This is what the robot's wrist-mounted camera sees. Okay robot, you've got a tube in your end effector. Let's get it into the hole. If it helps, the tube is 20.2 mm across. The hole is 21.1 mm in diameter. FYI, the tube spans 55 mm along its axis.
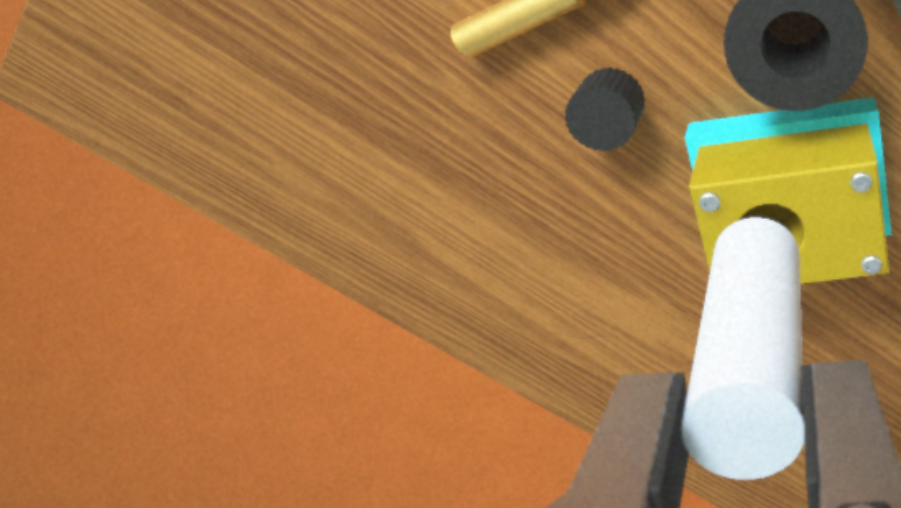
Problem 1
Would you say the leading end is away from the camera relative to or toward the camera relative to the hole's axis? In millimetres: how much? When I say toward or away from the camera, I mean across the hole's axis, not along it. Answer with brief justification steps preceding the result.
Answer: Leading end at [757, 253], hole at [770, 234]
Gap along the axis ≈ 45.4 mm
Pushed straight in, it lands at [762, 162]
Its miss has a component of 71.0 px toward the camera
Scale that way ≈ 2.82 px/mm
Offset = 71.0 / 2.82 = 25.2 mm
Final answer: Toward, 25.2 mm
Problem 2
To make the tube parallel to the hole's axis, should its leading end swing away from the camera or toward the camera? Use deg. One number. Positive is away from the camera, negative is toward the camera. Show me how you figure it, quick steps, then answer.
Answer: If it were straight, the tube would be seen about 36° from end-on
It's seen about 31° from end-on
Its rear end leans 36 - 31 = 5° toward the camera, so its leading end points away from the camera
Final answer: -5
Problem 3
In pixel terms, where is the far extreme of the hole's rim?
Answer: [769, 262]
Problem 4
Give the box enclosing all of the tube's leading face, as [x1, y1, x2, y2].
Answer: [719, 219, 795, 285]
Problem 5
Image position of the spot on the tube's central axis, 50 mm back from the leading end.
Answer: [745, 408]
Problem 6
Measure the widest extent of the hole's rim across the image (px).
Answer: 67 px
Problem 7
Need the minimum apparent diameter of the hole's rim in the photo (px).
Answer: 56 px
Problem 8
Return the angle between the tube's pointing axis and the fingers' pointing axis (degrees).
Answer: 3°
